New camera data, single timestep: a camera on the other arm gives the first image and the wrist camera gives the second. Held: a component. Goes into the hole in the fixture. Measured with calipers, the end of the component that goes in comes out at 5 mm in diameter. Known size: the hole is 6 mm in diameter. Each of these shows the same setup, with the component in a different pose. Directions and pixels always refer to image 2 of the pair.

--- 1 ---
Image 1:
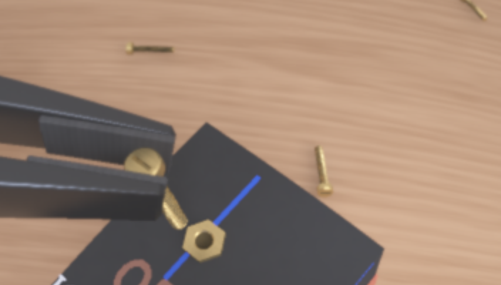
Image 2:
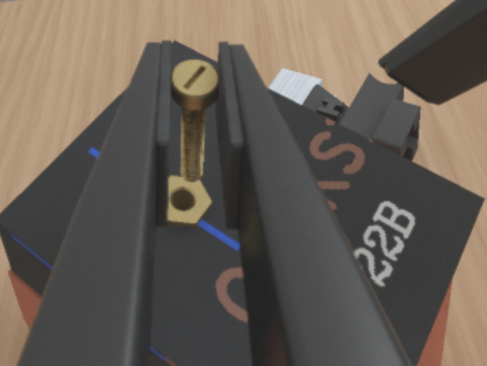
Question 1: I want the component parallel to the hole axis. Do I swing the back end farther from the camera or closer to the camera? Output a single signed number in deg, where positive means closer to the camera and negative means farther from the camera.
-3

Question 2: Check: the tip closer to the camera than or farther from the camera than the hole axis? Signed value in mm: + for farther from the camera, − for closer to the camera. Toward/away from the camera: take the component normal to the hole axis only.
-3.9

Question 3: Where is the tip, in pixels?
(191, 173)

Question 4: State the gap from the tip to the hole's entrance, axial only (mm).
17.4

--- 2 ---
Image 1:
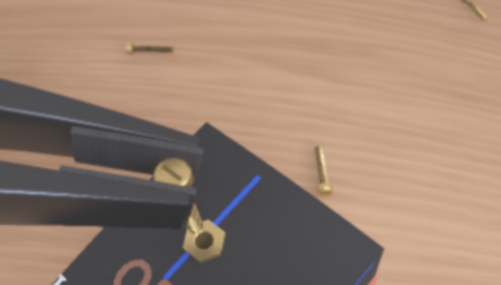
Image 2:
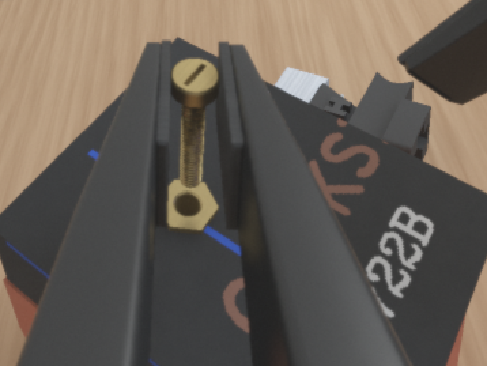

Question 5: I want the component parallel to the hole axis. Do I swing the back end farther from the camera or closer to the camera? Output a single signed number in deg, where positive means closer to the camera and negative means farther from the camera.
1

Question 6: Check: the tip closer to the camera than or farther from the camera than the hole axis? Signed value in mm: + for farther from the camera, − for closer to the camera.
-0.4

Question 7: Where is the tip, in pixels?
(190, 179)

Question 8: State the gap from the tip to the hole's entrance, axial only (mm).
10.9

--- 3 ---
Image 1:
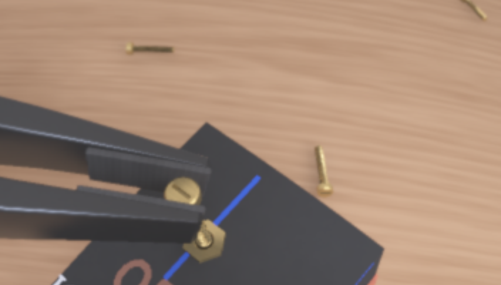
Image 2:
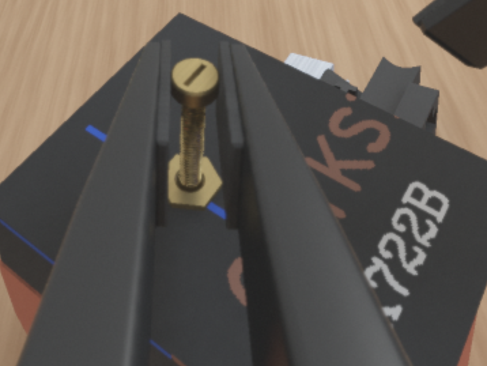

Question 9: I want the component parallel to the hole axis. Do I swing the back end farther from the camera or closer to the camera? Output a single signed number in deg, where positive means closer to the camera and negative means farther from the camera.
0

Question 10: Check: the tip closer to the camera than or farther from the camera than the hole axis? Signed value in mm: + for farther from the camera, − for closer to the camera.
0.2

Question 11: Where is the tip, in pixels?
(190, 178)

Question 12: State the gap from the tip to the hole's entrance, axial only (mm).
0.2

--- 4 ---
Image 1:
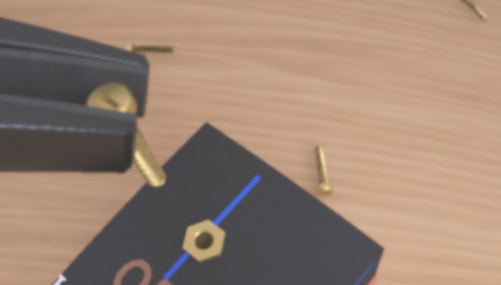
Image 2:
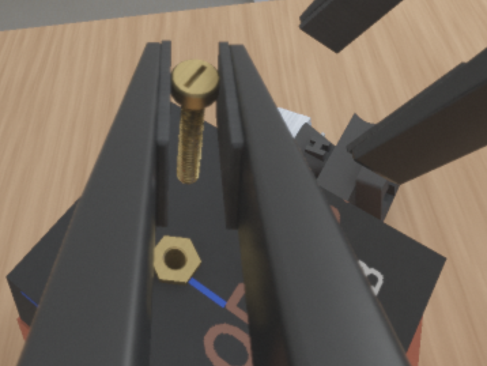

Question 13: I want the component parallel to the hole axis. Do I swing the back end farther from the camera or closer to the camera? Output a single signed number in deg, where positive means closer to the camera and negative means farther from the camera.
-2

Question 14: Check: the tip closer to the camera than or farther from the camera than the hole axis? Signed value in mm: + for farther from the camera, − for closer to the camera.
-3.4

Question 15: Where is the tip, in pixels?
(187, 175)

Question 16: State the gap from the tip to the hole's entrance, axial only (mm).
45.8
